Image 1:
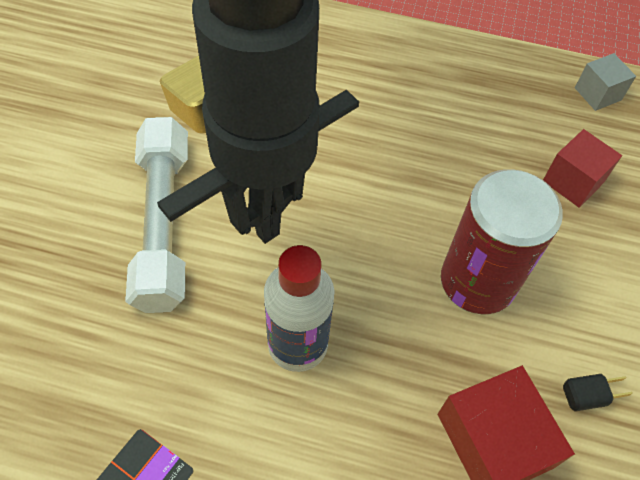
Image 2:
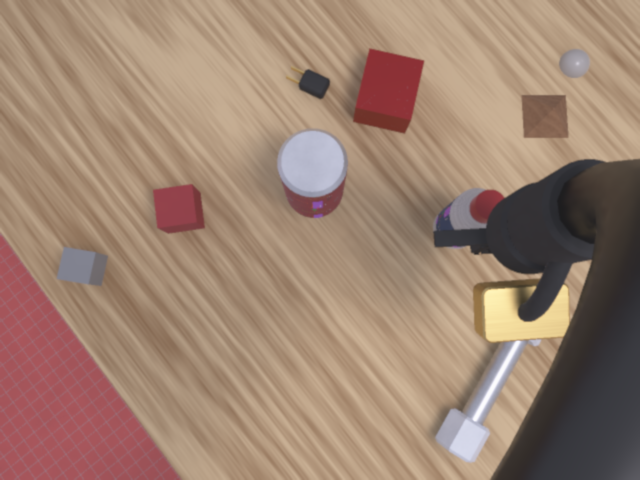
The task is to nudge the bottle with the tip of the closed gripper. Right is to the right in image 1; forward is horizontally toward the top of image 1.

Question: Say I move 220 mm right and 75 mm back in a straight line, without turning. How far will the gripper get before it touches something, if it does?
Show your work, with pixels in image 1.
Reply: Path of the gripper's tip: [268, 234] to [607, 341]
Height above the table: 119 mm to 119 mm
After 24 mm, a finger hits the bottle at [293, 246].
Answer: About 24 mm
